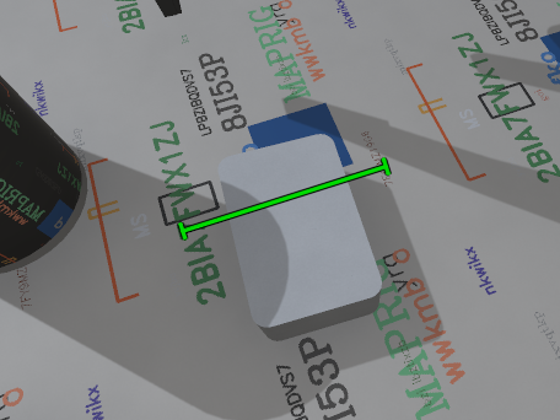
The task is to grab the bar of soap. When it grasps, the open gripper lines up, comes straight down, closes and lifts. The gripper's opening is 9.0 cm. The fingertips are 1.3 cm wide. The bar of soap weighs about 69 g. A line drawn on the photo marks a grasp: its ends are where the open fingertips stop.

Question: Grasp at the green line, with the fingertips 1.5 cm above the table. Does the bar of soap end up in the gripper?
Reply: Yes
